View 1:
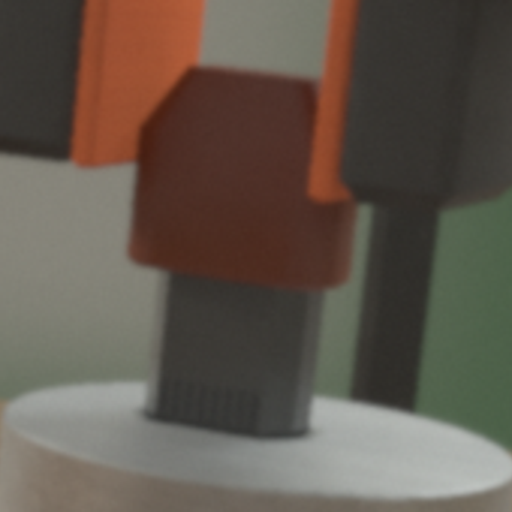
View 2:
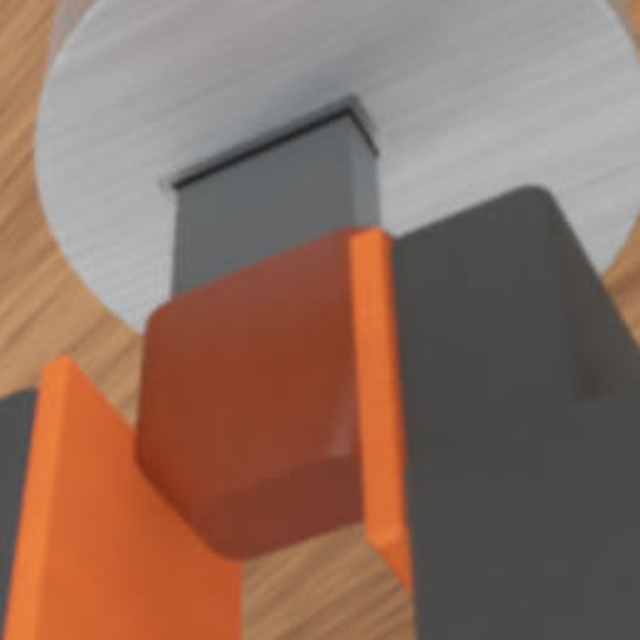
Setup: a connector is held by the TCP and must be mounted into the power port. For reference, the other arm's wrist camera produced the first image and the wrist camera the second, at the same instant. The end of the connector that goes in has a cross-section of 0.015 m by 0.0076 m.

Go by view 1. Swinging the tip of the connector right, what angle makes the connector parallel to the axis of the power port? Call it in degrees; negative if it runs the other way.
0
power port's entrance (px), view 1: (221, 423)
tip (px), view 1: (220, 422)
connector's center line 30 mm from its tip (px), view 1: (256, 99)
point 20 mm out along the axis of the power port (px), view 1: (244, 210)
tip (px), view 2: (285, 186)
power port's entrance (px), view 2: (283, 182)
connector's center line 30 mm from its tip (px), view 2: (288, 480)
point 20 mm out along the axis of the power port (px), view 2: (285, 365)
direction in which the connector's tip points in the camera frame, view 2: [0.01, -0.66, 0.75]
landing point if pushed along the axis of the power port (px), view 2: (285, 184)
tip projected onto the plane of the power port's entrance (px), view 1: (220, 423)
